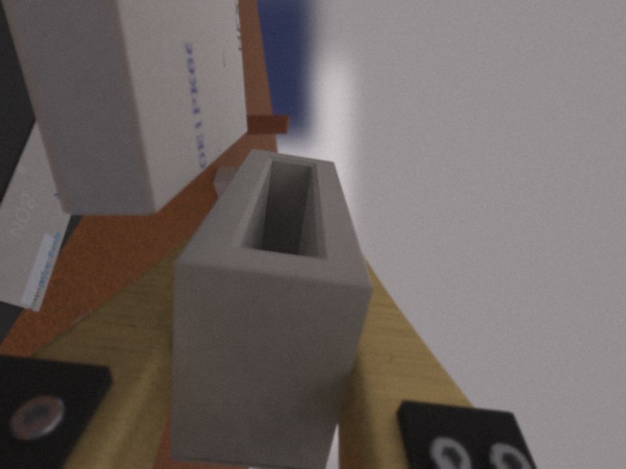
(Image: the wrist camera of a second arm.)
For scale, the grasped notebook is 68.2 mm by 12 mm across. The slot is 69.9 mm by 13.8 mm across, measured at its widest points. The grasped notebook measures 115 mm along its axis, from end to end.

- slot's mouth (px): [288, 189]
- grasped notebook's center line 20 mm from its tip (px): [177, 52]
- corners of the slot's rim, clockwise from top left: [272, 156], [312, 163], [319, 255], [239, 243]
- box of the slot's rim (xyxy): [239, 156, 319, 255]
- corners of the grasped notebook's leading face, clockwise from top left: [63, 214], [206, 132], [247, 132], [156, 214]
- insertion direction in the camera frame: [-0.16, 0.91, 0.39]
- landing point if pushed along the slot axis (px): [190, 192]
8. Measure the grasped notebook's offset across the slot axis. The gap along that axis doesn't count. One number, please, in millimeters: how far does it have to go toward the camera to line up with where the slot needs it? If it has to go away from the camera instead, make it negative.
-11 mm
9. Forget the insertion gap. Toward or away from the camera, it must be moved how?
Away from the camera
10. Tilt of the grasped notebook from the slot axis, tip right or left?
right
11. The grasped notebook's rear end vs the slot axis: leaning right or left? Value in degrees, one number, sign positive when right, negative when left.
-10
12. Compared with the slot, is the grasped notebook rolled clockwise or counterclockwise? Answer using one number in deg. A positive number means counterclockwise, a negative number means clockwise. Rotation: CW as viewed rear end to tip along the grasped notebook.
-2
